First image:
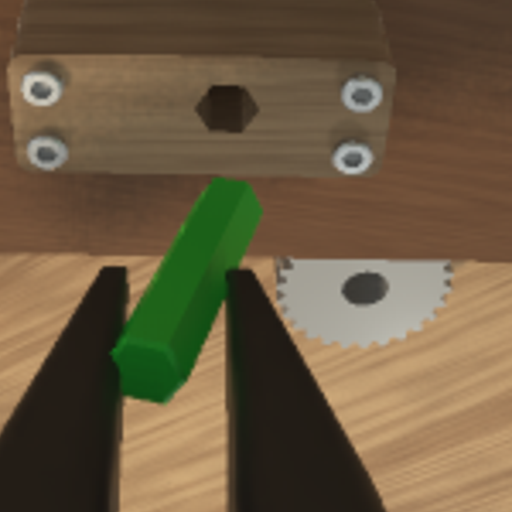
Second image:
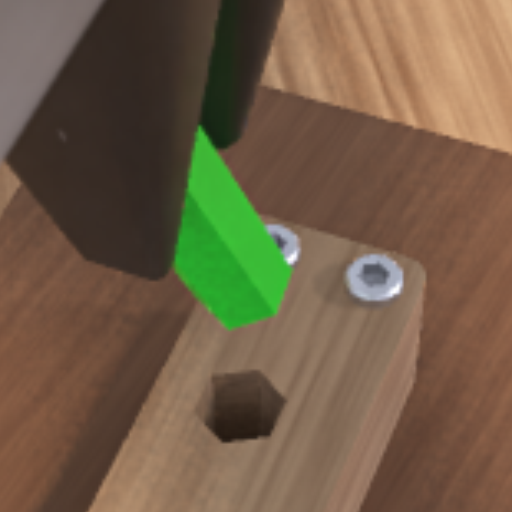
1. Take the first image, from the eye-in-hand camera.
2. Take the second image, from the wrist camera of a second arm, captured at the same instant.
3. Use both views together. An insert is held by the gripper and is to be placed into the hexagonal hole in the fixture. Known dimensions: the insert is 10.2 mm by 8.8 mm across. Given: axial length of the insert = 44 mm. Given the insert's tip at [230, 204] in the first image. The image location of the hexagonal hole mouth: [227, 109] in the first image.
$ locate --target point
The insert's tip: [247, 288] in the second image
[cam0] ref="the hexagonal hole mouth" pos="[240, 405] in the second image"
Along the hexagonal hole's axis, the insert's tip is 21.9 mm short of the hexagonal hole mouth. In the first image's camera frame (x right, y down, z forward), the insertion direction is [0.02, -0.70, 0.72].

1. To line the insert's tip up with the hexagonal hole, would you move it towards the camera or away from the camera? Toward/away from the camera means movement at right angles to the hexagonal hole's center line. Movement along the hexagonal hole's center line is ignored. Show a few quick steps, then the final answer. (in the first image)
The first image: tip at [230, 204], hexagonal hole at [227, 109]
The second image: tip at [247, 288], hexagonal hole at [240, 405]
Let g be the gap along the axis, d the offset away from the first image's camera, and s the offset to the right in the first image
s ≈ 0.0 mm
In the first image it looks 14.0 mm out along the axis: 0.58 g + 0.81 d = 14.0
In the second image it looks 11.8 mm out along the axis: 0.56 g - 0.29 d + 0.78 s = 11.8
Solving: g = 21.9 mm, d = 1.6 mm
So: Towards

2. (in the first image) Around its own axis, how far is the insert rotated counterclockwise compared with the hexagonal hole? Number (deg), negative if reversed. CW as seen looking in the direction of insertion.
0

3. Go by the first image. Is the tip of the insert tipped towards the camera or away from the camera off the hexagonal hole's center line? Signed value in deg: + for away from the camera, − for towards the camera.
14

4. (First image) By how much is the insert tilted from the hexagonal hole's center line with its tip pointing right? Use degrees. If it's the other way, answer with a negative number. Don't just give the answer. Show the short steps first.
Tip at [230, 204]
30 mm back along its center line: [176, 310]
If it were straight, that would be at [236, 358]
The difference has a component of 57.2 px left
At about 7.95 px/mm, that's 57.2 / 7.95 = 7.2 mm
Its tail end leans asin(7.2 / 30) = 14° that way, so its tip points right
So: 14

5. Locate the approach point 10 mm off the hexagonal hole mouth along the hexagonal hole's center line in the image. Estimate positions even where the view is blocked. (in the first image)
[228, 147]

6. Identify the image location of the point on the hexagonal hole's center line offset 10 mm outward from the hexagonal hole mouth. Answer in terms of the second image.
[237, 354]

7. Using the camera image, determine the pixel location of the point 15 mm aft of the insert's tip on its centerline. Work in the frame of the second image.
[194, 214]

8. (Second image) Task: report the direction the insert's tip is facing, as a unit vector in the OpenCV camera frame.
[0.35, 0.33, 0.88]

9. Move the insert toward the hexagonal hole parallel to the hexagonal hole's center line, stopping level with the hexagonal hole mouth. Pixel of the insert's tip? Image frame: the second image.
[252, 409]

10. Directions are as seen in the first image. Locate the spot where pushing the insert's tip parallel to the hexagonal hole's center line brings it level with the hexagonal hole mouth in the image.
[227, 116]

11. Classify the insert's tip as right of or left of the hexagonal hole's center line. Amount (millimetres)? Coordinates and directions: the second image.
Right, 1.3 mm

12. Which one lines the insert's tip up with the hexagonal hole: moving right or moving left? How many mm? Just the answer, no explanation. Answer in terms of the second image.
Left, 1.3 mm
